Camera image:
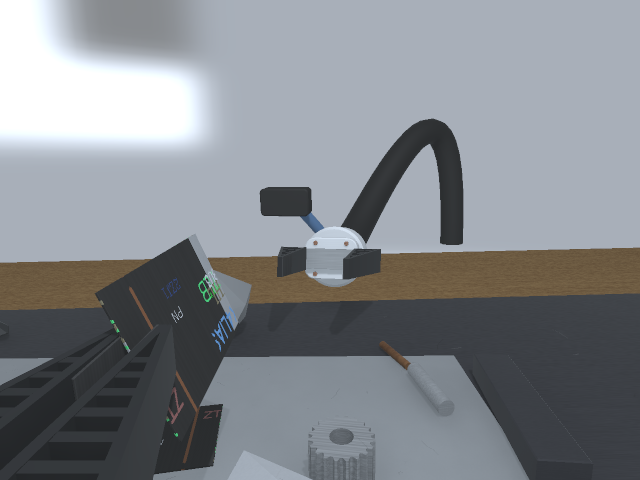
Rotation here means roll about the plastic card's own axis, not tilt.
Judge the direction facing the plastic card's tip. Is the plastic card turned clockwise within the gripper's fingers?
Yes

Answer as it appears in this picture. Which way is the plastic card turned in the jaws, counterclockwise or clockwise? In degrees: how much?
Counterclockwise, 22°

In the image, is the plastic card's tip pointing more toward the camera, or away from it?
Away
